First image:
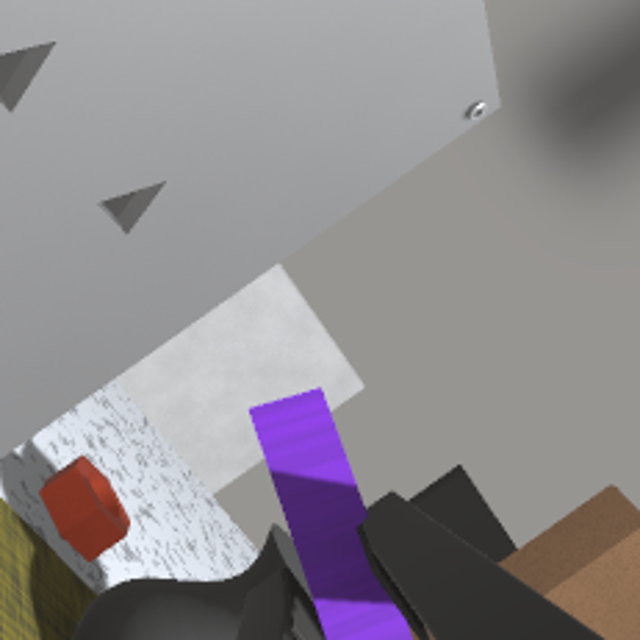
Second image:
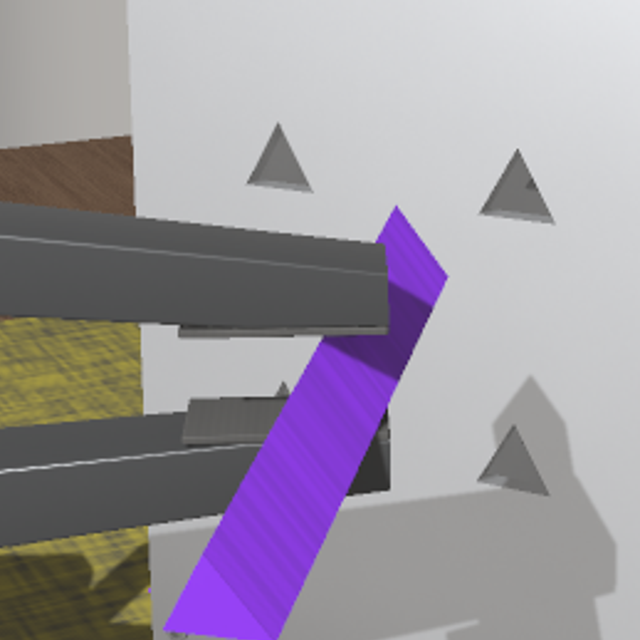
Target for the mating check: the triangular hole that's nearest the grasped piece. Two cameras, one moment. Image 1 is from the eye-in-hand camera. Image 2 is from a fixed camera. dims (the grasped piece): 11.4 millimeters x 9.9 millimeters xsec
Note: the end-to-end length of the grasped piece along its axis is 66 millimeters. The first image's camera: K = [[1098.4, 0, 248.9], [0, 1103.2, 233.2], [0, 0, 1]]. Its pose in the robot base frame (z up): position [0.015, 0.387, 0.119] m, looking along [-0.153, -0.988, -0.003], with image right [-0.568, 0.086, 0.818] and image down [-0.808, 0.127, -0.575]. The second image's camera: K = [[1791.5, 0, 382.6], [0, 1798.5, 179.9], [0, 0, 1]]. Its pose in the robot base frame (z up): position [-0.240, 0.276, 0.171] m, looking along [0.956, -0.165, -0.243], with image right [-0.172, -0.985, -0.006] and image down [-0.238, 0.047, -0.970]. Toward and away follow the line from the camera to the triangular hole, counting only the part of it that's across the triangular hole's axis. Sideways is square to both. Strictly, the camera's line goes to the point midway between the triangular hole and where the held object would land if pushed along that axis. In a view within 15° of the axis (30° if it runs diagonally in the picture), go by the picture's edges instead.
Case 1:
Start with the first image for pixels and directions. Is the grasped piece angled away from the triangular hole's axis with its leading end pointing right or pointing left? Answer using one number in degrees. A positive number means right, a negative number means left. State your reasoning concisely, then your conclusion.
Leading end at (277, 403)
30 mm back along its center line: (352, 618)
If it were straight, that would be at (398, 590)
The difference has a component of 54.2 px left
At about 7.72 px/mm, that's 54.2 / 7.72 = 7.0 mm
Its tail end leans asin(7.0 / 30) = 13° that way, so its leading end points right
Answer: 13

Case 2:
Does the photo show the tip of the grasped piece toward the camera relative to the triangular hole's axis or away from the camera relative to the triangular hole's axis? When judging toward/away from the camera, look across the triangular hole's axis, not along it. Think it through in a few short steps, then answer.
The first image: leading end at (277, 403), triangular hole at (130, 206)
The second image: leading end at (401, 251), triangular hole at (517, 195)
Let g be the gap along the axis, d the offset away from the first image's camera, and s the offset to the right in the first image
s ≈ 2.6 mm
In the first image it looks 34.3 mm out along the axis: 0.83 g + 0.55 d = 34.3
In the second image it looks 15.8 mm out along the axis: 0.46 g - 0.7 d - 0.54 s = 15.8
Solving: g = 40.1 mm, d = 1.8 mm
Answer: Away

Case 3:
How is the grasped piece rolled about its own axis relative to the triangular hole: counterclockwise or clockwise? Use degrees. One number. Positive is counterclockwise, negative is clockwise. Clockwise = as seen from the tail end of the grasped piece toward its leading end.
0

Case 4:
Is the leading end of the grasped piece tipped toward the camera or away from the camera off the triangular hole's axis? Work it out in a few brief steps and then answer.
If it were straight, the grasped piece would be seen about 69° from end-on
It's seen about 82° from end-on
Its tail end leans 82 - 69 = 13° away from the camera, so its leading end points toward the camera
Answer: Toward

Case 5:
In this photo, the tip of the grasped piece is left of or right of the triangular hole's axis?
Right
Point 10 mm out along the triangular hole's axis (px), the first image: (160, 253)
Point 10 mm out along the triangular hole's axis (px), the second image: (487, 211)
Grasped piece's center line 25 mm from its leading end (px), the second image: (342, 364)
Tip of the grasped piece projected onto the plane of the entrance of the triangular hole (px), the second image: (530, 180)
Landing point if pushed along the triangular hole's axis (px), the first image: (148, 203)
